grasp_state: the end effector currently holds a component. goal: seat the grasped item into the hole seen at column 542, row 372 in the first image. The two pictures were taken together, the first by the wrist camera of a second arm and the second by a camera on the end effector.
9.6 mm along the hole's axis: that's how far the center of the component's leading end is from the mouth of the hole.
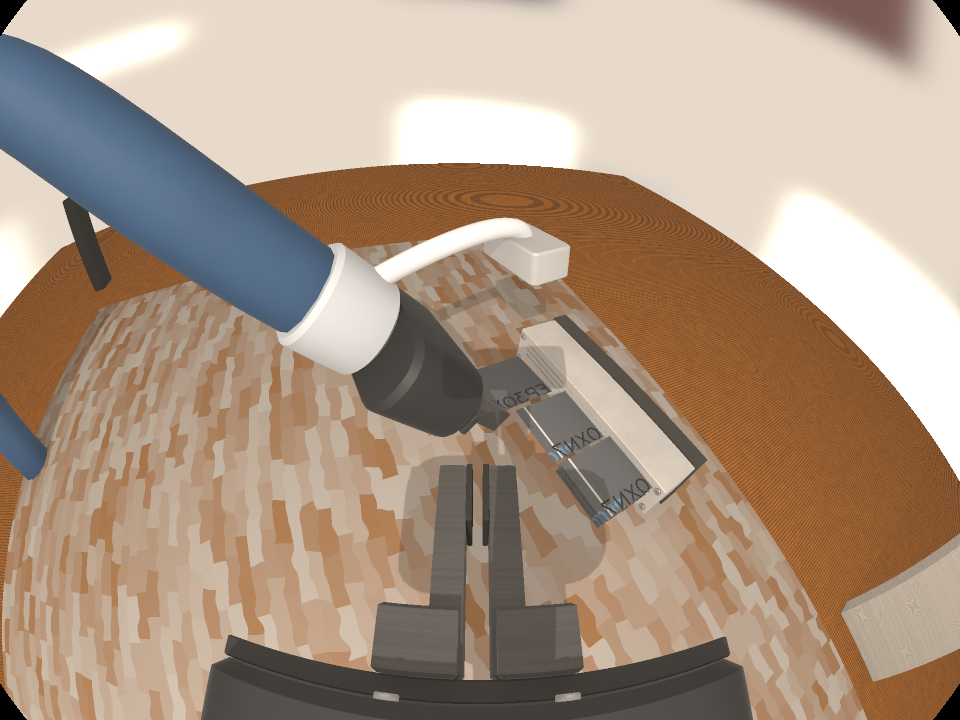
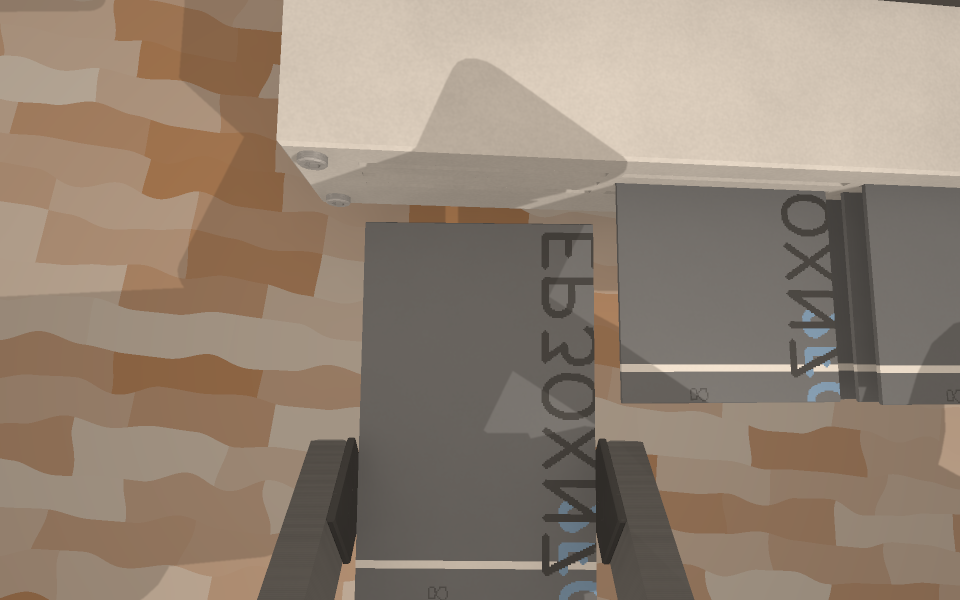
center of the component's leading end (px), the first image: (534, 372)
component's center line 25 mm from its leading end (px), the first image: (511, 381)
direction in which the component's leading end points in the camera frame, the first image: [0.88, -0.28, 0.39]
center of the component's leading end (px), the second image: (479, 223)
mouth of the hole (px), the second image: (480, 187)
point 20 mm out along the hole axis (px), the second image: (480, 268)
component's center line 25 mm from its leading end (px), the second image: (478, 328)
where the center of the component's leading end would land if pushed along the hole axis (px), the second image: (479, 184)
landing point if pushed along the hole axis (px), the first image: (542, 369)
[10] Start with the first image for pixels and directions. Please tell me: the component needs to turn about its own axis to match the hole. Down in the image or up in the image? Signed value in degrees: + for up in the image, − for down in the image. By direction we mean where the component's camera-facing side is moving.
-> -5
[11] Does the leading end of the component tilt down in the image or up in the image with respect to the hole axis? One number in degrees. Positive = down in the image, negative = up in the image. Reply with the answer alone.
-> -1
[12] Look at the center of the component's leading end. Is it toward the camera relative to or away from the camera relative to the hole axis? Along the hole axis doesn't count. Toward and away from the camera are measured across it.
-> toward
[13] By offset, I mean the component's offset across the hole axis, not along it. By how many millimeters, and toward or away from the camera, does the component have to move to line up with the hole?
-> 1.7 mm away from the camera.
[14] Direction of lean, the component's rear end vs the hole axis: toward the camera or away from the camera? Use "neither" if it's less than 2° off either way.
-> neither
